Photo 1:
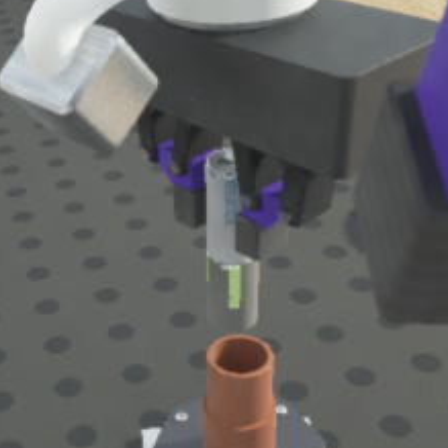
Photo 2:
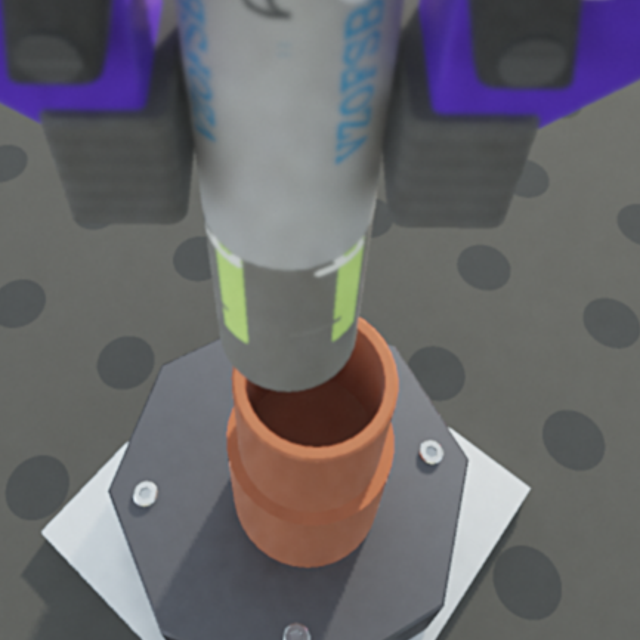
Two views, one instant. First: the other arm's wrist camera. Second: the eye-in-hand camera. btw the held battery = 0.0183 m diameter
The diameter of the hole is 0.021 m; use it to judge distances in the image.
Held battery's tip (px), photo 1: (232, 317)
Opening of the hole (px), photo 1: (239, 355)
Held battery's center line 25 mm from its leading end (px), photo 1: (232, 261)
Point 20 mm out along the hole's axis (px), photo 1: (240, 312)
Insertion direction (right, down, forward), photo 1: [0.07, 0.84, 0.54]
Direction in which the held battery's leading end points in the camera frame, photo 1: [0.07, 0.84, 0.53]
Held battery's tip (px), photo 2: (287, 327)
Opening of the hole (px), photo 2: (314, 377)
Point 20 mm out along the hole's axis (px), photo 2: (319, 312)
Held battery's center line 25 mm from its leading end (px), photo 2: (288, 220)
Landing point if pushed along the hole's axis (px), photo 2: (287, 375)
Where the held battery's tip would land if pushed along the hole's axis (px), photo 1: (232, 350)
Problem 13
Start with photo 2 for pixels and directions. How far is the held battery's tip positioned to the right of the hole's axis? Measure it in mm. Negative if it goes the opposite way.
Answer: -4
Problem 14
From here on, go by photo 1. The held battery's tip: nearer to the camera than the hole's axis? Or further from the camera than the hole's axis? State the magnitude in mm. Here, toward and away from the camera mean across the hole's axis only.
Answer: Further, 3 mm
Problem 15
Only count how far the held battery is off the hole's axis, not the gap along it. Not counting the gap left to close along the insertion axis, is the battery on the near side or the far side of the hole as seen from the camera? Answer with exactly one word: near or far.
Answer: far
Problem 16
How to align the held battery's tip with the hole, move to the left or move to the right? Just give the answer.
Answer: Right
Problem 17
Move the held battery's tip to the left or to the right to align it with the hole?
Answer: Right
